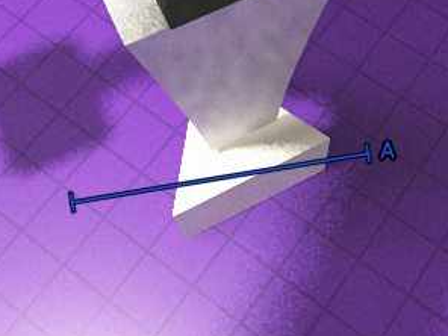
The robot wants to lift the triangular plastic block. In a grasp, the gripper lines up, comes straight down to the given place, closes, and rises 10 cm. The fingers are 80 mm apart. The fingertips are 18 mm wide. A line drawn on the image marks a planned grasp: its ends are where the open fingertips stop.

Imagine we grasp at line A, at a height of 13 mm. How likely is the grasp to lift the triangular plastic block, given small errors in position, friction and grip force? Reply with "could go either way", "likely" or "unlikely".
likely
